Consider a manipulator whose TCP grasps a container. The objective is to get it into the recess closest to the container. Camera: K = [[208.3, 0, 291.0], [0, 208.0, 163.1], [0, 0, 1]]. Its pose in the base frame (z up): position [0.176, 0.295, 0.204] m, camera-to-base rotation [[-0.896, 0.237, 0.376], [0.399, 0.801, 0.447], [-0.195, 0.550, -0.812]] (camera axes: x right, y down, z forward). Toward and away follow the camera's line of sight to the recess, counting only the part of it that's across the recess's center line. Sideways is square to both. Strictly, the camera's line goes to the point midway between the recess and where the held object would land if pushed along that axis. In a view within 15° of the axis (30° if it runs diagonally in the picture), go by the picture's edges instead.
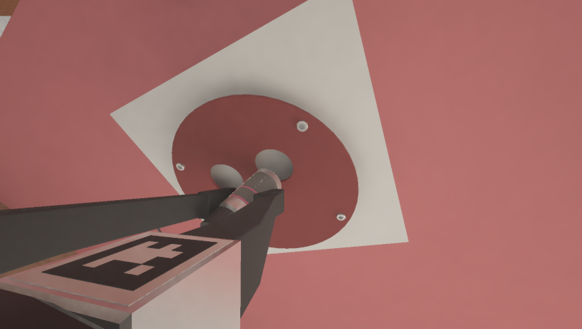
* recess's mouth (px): (273,166)
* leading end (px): (269,179)
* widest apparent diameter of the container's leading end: 24 px
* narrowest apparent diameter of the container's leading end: 15 px
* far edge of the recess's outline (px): (267,180)
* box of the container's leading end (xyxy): [259, 169, 280, 189]
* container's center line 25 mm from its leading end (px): (247,202)
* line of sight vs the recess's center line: 38 deg
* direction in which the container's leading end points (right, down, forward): [0.47, -0.51, 0.72]
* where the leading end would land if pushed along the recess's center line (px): (271,176)
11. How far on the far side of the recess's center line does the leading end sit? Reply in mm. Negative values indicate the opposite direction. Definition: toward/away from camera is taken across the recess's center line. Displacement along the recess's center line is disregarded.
8.5
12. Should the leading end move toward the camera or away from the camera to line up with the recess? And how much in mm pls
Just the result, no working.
toward, 8.5 mm
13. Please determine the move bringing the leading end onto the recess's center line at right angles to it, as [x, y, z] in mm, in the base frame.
[-5.1, -7.0, 0.0]
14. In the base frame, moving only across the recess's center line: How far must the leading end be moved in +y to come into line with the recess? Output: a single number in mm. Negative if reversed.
-7.0
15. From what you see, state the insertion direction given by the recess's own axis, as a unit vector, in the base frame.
[0.00, 0.00, -1.00]
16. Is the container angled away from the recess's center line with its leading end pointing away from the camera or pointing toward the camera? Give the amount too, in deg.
toward, 8 deg
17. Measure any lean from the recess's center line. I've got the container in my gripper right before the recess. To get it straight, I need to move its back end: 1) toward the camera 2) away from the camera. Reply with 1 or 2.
1
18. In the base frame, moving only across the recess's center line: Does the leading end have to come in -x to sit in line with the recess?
yes
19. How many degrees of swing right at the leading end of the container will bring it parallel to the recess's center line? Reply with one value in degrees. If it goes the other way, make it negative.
-15
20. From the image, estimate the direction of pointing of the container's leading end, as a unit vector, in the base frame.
[-0.27, 0.11, -0.96]
